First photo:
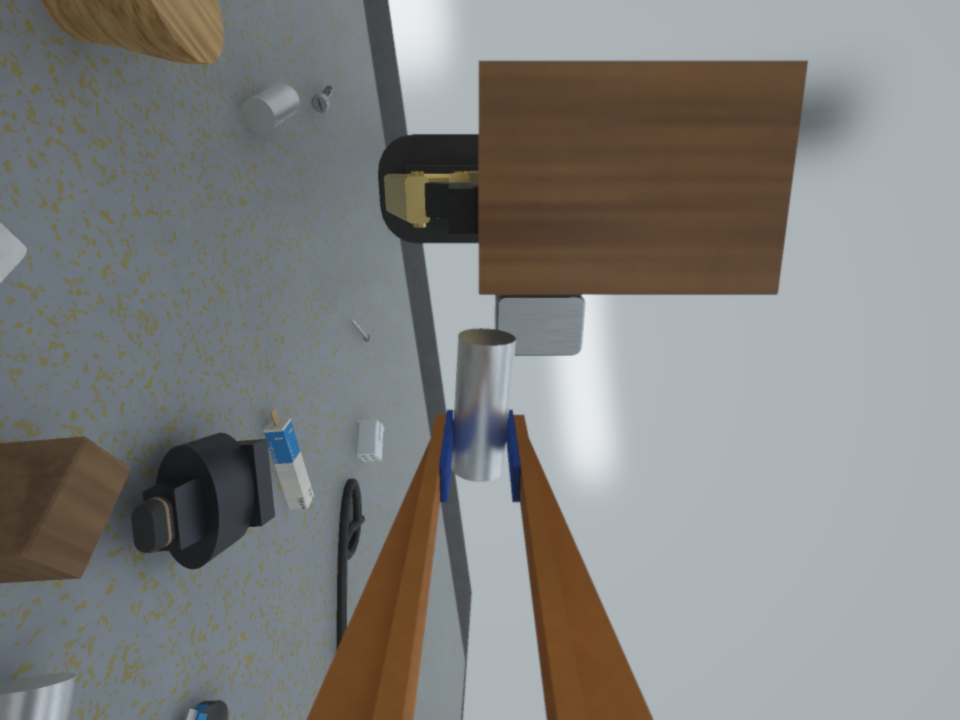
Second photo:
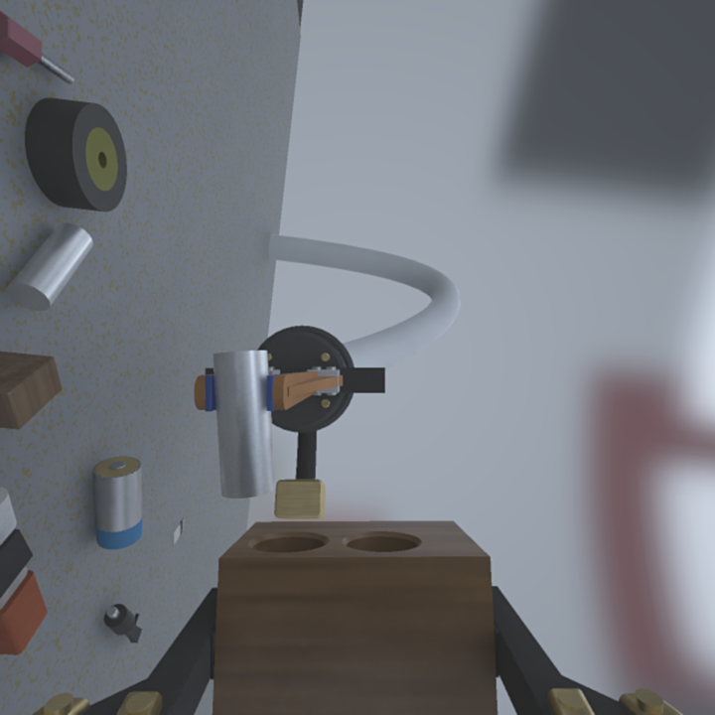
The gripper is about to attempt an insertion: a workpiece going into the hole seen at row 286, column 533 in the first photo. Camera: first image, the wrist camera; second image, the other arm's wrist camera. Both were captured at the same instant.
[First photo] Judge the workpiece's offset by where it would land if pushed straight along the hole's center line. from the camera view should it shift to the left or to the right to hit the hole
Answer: to the right

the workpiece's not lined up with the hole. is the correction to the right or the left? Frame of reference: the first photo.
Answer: to the right

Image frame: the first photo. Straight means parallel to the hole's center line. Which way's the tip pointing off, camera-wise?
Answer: Toward the camera.

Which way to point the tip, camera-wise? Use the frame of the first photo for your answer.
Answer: Away from the camera.

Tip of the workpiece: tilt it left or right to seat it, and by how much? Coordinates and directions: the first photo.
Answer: Left by 4.2°

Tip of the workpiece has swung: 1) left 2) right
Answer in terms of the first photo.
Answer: 2

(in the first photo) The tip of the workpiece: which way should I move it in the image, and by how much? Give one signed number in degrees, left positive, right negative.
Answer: 4.2°

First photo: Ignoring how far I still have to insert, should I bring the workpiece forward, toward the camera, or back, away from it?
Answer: I should bring it back.
